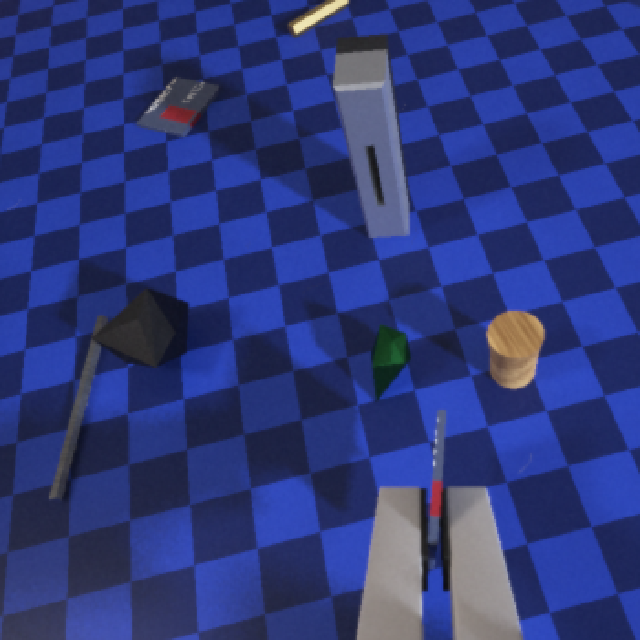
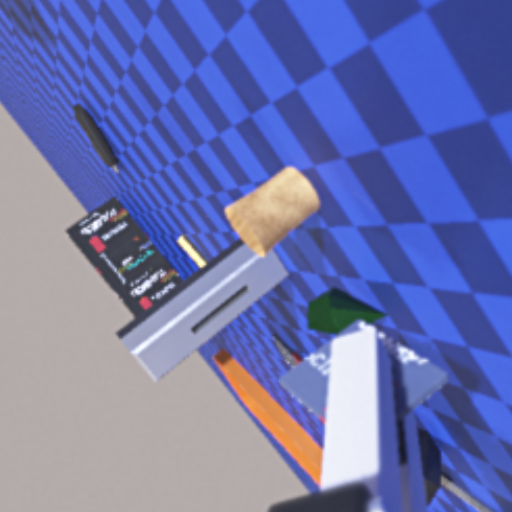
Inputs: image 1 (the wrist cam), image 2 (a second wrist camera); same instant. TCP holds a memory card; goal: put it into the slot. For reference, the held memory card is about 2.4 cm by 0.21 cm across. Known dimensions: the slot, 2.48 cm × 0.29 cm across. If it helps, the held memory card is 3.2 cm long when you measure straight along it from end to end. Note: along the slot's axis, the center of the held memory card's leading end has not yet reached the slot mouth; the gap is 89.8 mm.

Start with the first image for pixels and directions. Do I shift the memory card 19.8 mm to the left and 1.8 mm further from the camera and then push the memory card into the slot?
Not yet. Tilt the memory card's back end 4° to the right, pivoting on its leading end. Roll it 6° anticlockwise, as seen from its back end. Then make that move, and guide it straight in.
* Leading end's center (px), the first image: (440, 429)
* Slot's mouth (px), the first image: (375, 177)
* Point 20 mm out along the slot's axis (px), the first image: (372, 224)
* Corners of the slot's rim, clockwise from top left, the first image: (364, 146), (373, 145), (385, 205), (376, 206)
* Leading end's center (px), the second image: (320, 351)
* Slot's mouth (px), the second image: (220, 309)
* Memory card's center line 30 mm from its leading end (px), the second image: (398, 408)
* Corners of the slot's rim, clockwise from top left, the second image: (190, 328), (246, 284), (250, 290), (194, 334)
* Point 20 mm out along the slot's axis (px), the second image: (243, 325)
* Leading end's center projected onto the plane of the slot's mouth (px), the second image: (191, 265)
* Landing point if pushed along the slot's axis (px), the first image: (436, 174)
